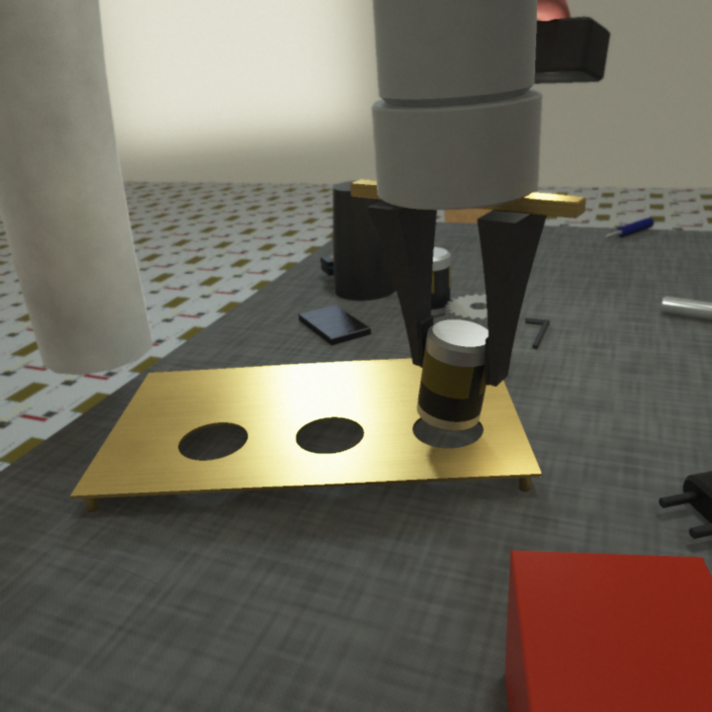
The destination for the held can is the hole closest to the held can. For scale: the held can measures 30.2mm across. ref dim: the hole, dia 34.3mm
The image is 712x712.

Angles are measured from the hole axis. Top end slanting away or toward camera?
toward
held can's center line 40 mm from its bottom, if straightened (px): [447, 339]
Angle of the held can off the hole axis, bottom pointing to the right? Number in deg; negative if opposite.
-8.5
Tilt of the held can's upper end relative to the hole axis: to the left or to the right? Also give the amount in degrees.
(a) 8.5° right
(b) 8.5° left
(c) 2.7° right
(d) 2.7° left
a
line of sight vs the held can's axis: 57.0°
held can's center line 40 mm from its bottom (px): [460, 341]
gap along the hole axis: 8.2 mm
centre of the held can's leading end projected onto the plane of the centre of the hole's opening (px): [447, 430]
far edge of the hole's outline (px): [447, 410]
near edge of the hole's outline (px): [447, 448]
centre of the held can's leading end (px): [447, 415]
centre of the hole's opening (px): [447, 428]
